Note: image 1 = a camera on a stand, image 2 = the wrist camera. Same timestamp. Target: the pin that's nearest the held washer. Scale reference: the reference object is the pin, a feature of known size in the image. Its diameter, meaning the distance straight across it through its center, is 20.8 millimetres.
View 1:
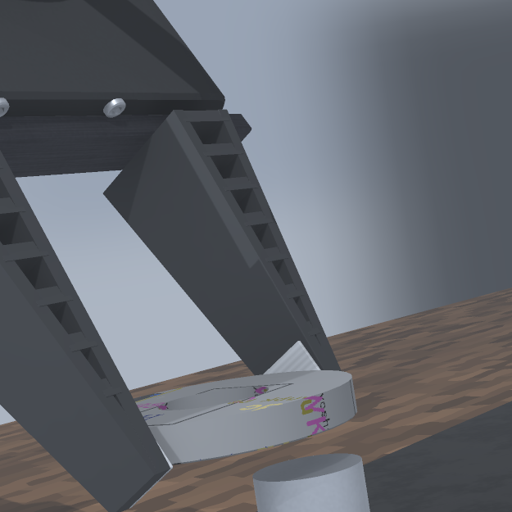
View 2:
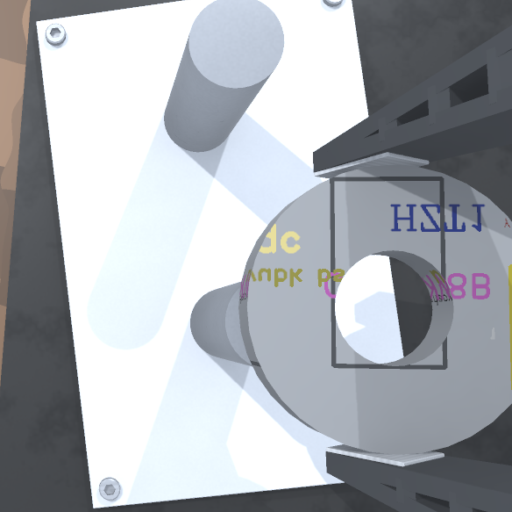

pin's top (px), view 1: [307, 467]
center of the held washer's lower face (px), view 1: [218, 433]
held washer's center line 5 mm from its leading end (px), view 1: [215, 407]
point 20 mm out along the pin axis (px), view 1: [291, 361]
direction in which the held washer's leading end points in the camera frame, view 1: [0.15, 0.99, -0.01]
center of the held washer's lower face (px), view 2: [376, 309]
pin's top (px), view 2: [274, 322]
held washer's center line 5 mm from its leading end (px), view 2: [388, 308]
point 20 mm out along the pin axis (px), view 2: [307, 321]
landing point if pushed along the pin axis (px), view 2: [359, 310]
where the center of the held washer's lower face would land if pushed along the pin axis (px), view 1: [224, 472]
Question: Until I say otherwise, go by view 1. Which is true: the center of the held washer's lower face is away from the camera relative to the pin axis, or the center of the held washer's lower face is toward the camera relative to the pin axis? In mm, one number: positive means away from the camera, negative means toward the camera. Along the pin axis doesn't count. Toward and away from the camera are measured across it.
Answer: 9
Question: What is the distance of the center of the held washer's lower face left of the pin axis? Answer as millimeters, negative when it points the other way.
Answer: 16
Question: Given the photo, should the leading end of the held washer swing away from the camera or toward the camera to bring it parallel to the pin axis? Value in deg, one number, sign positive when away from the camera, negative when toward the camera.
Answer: 0
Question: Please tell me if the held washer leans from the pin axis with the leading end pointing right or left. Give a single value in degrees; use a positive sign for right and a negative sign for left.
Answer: 0
